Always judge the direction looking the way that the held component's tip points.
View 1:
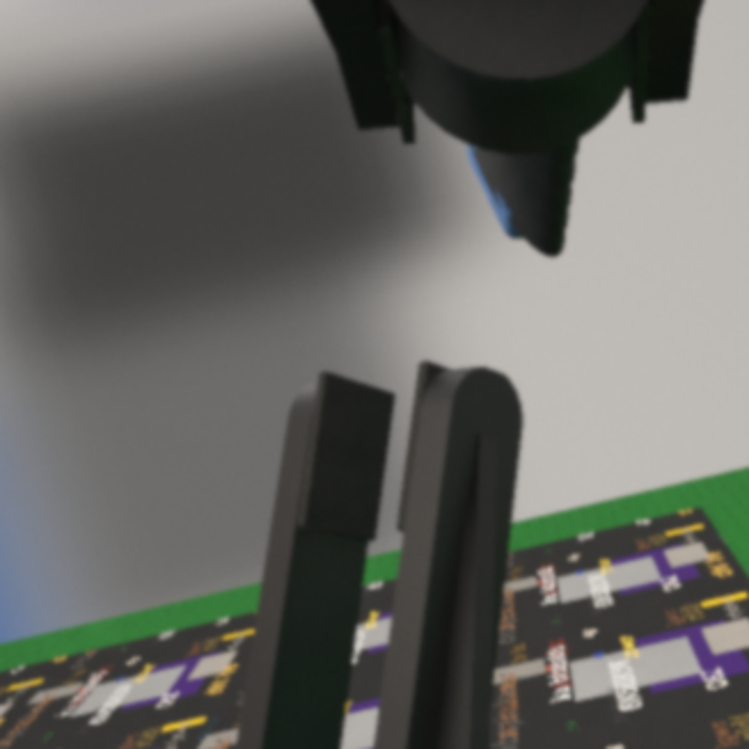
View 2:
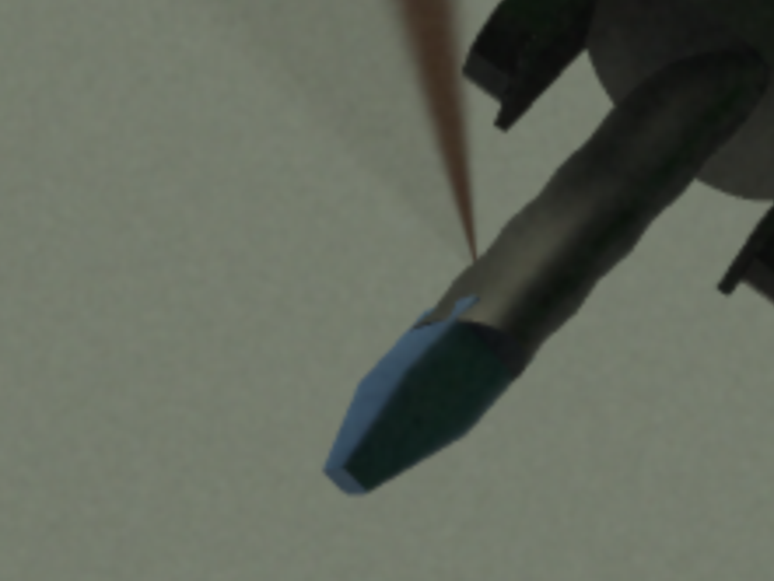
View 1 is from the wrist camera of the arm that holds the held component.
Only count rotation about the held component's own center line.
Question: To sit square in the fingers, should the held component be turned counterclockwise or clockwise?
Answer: Clockwise
